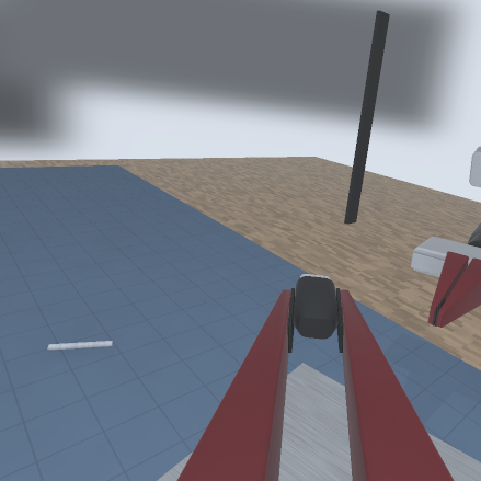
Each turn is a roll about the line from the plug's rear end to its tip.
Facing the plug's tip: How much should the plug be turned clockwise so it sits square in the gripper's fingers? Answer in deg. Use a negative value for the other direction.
7

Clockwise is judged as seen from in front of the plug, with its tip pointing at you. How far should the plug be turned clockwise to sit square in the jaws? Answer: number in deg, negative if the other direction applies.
7
